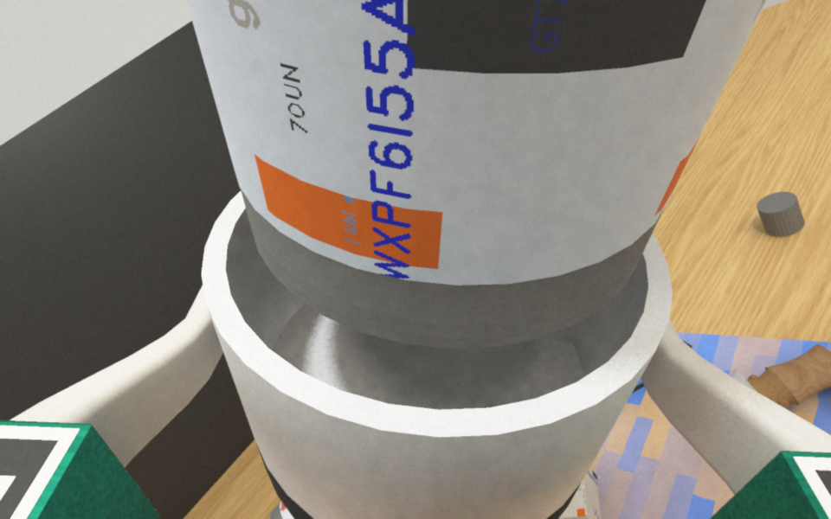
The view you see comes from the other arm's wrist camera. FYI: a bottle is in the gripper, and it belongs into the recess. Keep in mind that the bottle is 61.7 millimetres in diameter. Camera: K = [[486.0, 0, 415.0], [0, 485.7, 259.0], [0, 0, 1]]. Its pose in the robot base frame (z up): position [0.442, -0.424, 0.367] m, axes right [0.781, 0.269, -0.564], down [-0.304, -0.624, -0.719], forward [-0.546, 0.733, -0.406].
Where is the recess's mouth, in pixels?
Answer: x=436, y=231
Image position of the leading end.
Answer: x=444, y=201
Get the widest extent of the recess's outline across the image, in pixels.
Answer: 422 px
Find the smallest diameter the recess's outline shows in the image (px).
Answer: 270 px
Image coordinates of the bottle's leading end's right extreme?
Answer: x=620, y=214
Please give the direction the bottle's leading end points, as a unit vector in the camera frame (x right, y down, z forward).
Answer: [-0.02, 0.71, 0.70]
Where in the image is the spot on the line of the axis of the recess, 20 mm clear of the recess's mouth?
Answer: x=445, y=112
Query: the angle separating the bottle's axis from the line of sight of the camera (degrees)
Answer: 52 degrees
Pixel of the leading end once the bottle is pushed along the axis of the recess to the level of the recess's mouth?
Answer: x=443, y=211
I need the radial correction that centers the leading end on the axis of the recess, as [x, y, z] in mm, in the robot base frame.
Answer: [0.1, -5.7, -0.1]
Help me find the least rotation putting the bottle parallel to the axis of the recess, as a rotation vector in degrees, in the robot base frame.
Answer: [-3, -1, 2]
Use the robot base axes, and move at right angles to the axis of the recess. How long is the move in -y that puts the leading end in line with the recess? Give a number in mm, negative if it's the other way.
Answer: 5.7
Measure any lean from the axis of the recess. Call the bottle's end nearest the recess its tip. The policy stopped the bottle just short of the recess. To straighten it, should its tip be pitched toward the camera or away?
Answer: Its tip should be pitched toward the camera.
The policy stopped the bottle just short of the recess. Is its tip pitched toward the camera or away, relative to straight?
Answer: Its tip is pitched away from the camera.
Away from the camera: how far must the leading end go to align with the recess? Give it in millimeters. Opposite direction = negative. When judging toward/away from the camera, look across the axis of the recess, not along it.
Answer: -5.6
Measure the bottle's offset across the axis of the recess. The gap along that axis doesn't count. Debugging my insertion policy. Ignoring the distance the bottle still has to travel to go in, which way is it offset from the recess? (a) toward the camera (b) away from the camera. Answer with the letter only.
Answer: b
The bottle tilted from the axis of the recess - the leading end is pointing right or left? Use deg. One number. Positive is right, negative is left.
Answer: 0
